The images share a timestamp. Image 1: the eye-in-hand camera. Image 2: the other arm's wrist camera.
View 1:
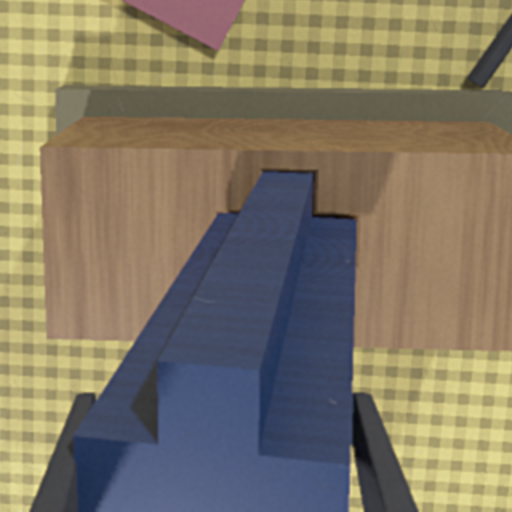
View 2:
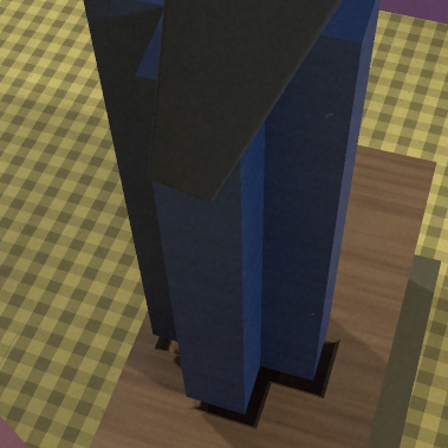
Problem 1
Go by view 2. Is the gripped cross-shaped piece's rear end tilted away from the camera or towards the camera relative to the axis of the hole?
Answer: Towards

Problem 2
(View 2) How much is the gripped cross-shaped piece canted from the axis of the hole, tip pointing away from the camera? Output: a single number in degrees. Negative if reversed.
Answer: 7.0

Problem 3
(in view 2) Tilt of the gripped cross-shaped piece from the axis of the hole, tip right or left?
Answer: Right

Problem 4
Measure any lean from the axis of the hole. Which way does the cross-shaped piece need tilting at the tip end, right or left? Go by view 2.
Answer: Left

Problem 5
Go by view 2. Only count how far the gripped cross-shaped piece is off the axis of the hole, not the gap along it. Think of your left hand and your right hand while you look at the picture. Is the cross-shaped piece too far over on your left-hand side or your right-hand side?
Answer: It's too far over on the left-hand side.
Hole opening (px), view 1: (287, 239)
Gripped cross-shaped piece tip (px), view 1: (286, 240)
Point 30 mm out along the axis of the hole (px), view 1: (291, 276)
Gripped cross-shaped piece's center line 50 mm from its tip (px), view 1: (264, 310)
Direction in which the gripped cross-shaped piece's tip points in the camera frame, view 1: [0.17, -0.17, 0.97]
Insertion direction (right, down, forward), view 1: [0.05, -0.17, 0.98]
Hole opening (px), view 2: (246, 344)
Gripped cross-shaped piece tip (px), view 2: (239, 331)
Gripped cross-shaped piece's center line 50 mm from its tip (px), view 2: (237, 223)
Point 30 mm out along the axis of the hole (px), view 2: (251, 273)
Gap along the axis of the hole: 6.1 mm
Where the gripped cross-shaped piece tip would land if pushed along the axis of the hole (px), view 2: (239, 344)
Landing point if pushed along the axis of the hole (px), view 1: (285, 233)
